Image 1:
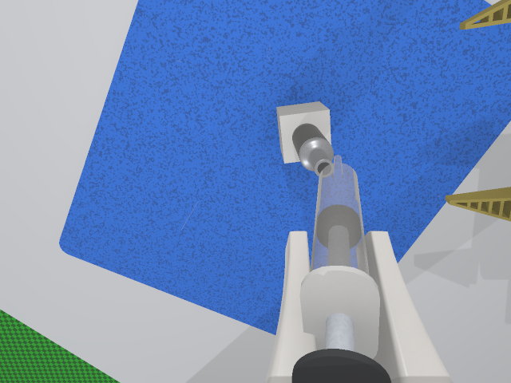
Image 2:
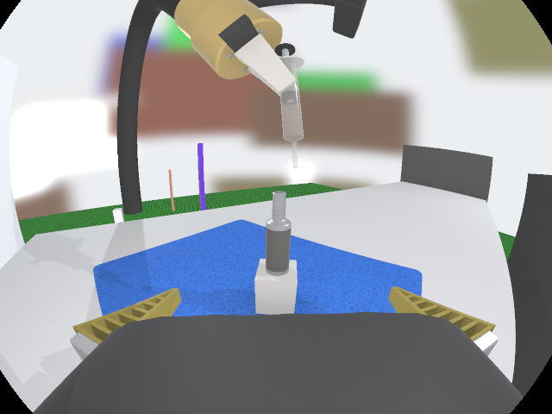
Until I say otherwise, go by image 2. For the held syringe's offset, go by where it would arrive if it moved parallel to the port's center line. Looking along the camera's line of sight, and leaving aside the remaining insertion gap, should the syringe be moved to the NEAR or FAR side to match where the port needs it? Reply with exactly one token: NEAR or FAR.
FAR

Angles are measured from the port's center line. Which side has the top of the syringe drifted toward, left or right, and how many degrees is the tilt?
Left, 5°

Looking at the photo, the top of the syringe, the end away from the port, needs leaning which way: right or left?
right

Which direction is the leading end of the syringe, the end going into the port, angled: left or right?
right

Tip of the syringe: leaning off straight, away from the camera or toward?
Toward

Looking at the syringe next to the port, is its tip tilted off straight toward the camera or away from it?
Its tip is tilted off toward the camera.

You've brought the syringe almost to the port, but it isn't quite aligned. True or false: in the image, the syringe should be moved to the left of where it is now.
True
